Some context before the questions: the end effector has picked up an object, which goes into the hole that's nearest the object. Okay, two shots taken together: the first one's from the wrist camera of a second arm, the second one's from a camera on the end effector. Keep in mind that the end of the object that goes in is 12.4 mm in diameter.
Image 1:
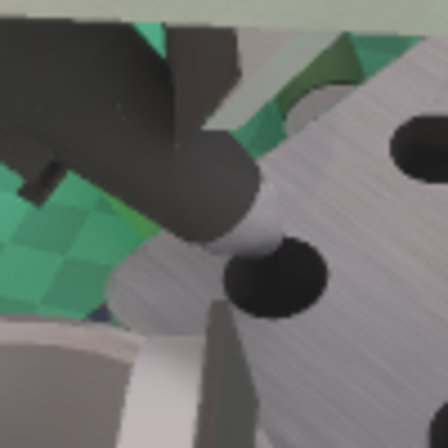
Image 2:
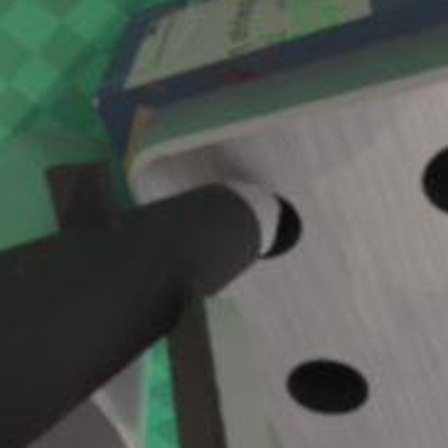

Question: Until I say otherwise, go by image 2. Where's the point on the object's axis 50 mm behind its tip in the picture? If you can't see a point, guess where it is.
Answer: [30, 330]
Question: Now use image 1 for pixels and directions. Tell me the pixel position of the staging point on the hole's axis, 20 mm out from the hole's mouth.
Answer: [268, 178]
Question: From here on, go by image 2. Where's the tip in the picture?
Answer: [263, 205]
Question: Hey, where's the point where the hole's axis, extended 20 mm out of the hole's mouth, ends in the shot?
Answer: [248, 309]
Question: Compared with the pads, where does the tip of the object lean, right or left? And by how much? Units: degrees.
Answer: right, 50°
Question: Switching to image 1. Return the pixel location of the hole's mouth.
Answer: [275, 276]
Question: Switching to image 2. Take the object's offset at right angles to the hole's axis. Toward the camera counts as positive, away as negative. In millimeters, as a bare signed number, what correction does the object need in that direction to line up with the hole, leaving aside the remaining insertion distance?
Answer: -5.2
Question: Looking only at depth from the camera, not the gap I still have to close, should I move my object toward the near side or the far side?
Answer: Toward the far side.
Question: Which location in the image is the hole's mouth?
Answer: [256, 225]
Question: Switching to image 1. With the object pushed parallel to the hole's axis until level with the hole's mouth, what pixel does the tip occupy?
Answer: [267, 247]
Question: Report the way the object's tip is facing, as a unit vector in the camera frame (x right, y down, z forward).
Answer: [0.45, 0.57, 0.69]
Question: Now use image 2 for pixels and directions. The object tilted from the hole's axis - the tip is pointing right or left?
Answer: right
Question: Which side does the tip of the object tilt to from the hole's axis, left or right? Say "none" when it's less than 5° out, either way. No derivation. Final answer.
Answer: right
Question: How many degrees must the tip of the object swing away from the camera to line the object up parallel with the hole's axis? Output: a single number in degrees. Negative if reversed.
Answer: -11
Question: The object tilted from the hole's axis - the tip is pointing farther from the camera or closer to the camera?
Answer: farther
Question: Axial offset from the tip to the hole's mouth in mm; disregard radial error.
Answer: 1.6 mm
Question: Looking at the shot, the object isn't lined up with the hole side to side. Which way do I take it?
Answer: Left
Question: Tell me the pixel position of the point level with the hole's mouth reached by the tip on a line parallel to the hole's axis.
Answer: [264, 199]
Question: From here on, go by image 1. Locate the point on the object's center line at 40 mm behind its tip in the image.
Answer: [69, 74]
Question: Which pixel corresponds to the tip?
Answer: [266, 239]
